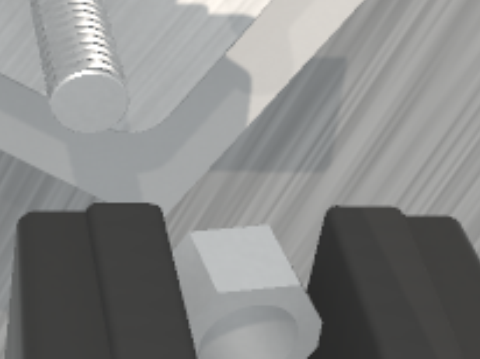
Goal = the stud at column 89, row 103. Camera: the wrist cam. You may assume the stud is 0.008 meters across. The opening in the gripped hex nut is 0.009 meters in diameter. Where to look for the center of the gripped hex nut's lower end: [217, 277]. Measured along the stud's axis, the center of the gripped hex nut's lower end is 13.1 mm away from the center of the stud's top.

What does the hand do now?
Tilt the gripped hex nut's tail end 7.7° left and 4.1° towards the camera, pivoting on its leading end. Move the gripped hex nut 7.3 mm left and 10.9 mm towards the camera. Then push it straight on.
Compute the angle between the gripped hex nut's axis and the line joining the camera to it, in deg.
53.3
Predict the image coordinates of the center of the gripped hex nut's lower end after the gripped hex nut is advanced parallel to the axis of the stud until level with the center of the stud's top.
[185, 171]
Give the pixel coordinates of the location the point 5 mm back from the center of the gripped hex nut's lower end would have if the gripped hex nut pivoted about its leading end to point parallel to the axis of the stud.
[231, 323]
